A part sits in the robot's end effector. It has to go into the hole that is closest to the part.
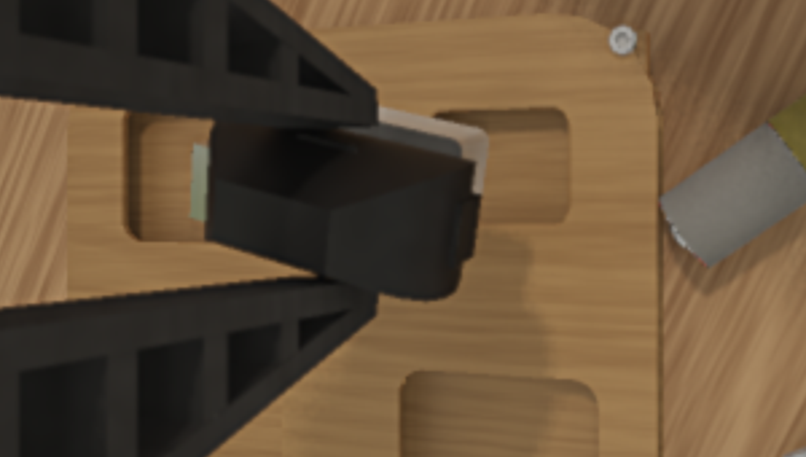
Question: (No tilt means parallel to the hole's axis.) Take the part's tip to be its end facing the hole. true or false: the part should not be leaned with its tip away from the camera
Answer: false
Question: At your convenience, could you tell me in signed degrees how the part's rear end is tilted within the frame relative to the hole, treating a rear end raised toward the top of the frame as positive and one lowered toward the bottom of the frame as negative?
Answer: -13°
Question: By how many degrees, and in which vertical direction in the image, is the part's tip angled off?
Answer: 13° up
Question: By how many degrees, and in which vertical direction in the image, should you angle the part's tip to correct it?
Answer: 13° down
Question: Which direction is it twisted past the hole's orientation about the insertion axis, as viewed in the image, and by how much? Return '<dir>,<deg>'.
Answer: clockwise,13
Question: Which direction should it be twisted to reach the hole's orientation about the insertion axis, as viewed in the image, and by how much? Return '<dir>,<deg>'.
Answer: counterclockwise,13
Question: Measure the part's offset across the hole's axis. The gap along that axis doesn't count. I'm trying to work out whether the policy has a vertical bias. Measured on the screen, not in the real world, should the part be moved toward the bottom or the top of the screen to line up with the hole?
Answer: Top
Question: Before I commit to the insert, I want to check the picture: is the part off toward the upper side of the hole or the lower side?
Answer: It's off toward the lower side in the picture.
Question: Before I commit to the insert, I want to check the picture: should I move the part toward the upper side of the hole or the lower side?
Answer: Move it toward the upper side in the picture.
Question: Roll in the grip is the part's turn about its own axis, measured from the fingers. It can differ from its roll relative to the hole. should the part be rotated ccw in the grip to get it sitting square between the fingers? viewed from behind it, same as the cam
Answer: yes
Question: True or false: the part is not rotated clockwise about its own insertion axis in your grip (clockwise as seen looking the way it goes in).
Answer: False
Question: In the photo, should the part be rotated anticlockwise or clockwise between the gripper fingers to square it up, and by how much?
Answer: It should be rotated 14° anticlockwise between the fingers.
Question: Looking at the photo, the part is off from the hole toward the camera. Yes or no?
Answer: No
